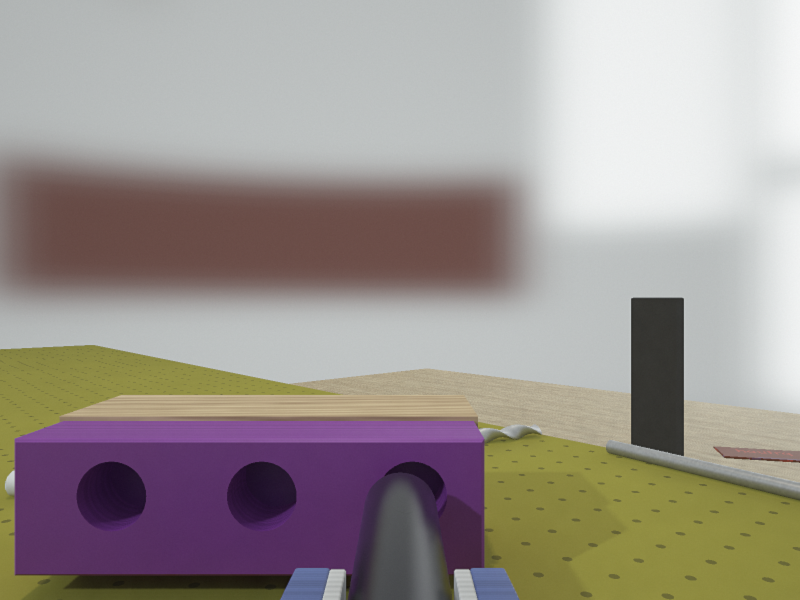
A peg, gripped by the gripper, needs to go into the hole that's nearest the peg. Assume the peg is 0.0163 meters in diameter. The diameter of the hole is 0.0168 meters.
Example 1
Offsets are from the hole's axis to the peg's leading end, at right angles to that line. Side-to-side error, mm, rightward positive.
-3 mm
